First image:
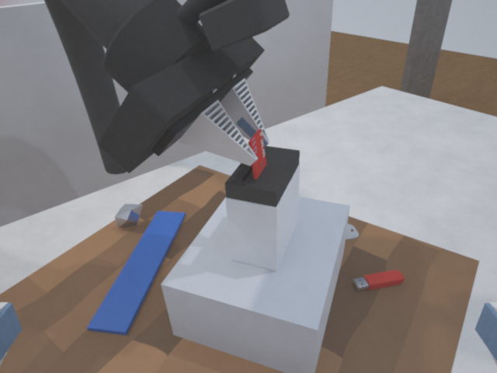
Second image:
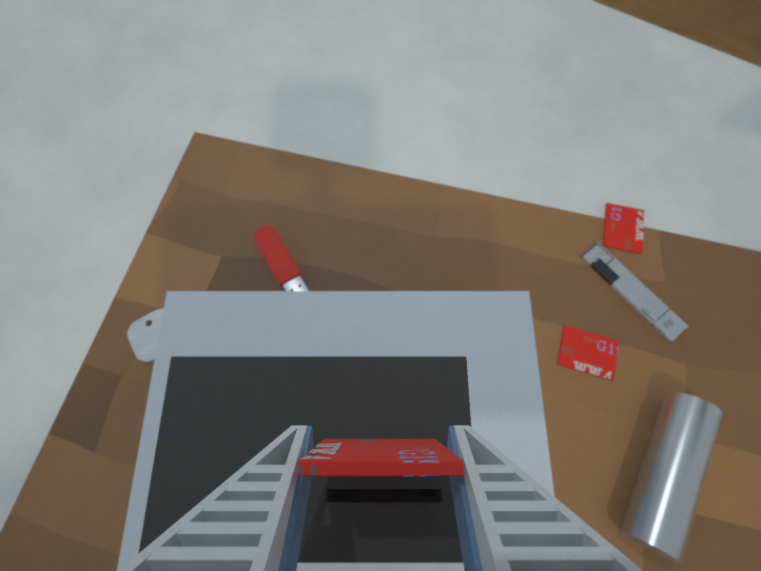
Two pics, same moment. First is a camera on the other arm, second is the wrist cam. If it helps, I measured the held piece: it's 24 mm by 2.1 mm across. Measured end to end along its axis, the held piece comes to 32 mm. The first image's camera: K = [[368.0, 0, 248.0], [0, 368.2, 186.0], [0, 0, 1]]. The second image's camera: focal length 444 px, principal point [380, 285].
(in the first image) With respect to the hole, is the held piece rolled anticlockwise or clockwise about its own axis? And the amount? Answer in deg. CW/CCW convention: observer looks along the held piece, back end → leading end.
0.0°
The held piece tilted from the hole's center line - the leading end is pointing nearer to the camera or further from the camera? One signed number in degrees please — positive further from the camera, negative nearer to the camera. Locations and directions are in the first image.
-2.2
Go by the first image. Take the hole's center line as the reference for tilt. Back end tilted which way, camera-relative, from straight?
Away from the camera.
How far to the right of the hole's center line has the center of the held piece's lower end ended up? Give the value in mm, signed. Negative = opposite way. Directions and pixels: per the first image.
+10
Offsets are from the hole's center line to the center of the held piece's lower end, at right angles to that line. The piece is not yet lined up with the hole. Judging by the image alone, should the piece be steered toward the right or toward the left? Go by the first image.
Toward the left
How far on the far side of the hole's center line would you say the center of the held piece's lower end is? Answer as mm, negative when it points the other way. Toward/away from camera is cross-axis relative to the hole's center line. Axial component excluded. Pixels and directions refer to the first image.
-3
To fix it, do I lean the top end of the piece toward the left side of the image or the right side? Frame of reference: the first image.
Right side
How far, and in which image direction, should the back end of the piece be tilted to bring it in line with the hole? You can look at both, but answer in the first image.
6.5° to the right
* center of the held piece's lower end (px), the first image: [260, 171]
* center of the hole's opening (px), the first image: [248, 172]
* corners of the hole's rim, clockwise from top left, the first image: [252, 165], [255, 165], [244, 180], [241, 180]
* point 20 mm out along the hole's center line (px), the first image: [247, 151]
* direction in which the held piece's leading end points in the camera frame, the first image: [0.16, 0.85, 0.51]
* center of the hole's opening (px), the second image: [384, 496]
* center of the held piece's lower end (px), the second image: [379, 443]
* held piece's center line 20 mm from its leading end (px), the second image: [380, 456]
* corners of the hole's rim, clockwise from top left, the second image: [326, 489], [441, 489], [442, 502], [326, 502]
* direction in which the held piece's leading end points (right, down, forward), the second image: [-0.01, 0.23, 0.97]
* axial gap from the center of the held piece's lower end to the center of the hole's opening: 2 mm
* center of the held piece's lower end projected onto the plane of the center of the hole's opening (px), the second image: [380, 444]
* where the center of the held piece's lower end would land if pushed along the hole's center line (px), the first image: [260, 174]
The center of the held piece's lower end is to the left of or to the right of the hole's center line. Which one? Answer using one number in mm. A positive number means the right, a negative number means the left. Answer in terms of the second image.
-1
